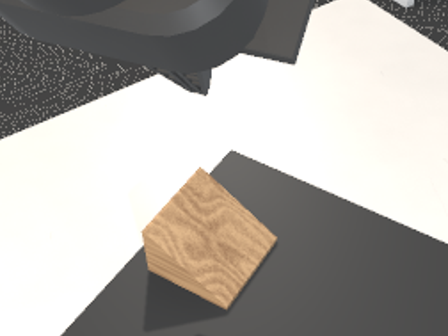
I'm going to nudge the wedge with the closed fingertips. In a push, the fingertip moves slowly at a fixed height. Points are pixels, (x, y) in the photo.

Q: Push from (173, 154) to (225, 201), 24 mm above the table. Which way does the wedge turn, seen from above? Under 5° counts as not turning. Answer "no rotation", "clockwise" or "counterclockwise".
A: clockwise
